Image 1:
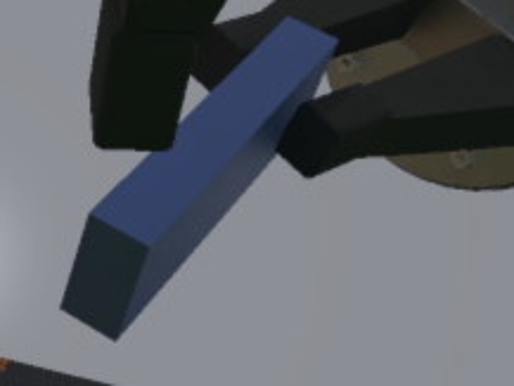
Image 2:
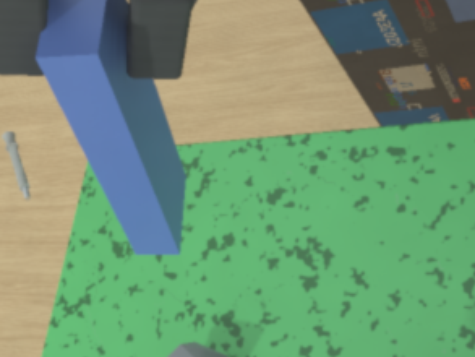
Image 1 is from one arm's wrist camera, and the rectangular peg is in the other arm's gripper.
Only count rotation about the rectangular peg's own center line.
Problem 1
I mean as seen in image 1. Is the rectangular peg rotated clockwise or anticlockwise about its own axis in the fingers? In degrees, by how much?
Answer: 6° anticlockwise

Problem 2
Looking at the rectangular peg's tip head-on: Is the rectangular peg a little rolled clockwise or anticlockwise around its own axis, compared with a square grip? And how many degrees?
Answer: 6° anticlockwise

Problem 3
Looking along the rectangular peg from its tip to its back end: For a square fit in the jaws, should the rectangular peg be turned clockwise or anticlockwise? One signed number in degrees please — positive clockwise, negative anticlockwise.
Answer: 6

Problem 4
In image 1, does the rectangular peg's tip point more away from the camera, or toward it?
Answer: toward
